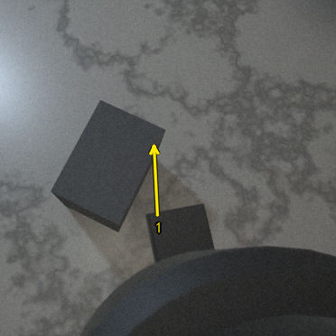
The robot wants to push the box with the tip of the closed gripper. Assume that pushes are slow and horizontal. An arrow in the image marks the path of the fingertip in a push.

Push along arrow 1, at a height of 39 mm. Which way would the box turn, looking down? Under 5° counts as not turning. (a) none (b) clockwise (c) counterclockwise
c

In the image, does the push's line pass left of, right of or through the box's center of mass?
Right of it

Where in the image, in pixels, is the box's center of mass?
(110, 172)

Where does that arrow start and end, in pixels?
From (157, 215) to (154, 146)
